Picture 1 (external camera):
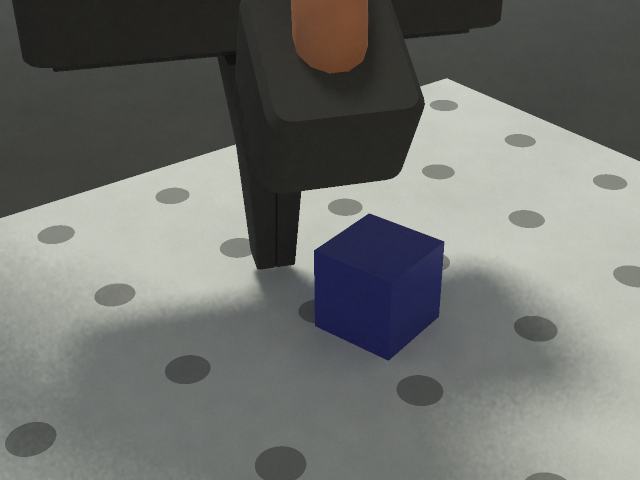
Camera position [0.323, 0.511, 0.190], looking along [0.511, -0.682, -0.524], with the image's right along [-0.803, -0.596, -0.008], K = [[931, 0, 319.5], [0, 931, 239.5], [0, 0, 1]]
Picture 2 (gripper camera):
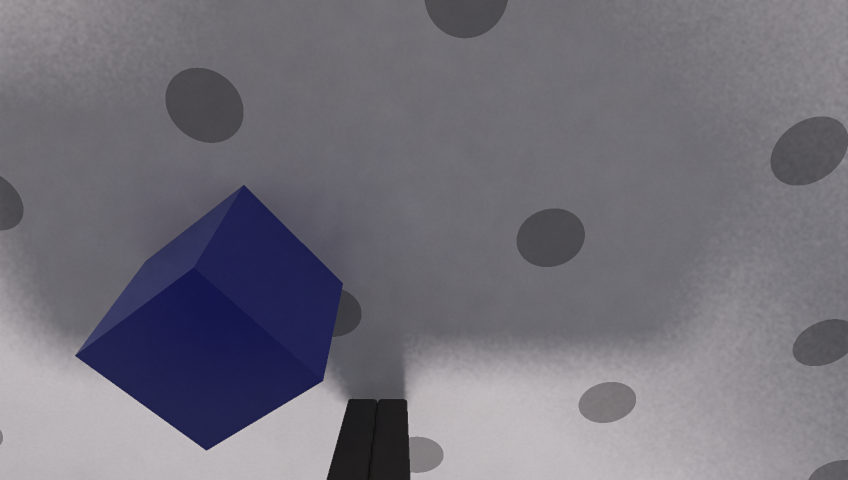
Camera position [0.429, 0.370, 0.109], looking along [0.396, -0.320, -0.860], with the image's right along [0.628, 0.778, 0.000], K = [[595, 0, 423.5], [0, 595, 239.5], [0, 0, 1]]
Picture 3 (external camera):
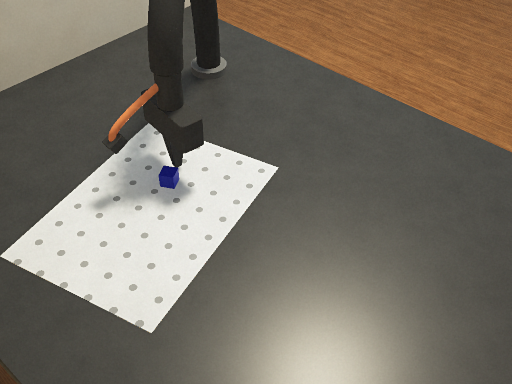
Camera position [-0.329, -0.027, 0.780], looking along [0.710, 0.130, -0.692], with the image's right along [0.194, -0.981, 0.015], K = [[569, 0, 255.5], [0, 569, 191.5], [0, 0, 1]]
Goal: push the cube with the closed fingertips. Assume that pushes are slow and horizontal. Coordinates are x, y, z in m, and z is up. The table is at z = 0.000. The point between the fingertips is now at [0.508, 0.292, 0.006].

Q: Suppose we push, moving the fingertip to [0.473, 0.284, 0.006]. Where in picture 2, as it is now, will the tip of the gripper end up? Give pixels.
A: [247, 343]

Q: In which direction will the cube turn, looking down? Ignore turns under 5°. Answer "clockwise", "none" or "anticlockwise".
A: clockwise

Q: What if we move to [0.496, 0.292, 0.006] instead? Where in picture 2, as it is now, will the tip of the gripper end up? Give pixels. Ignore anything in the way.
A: [343, 387]
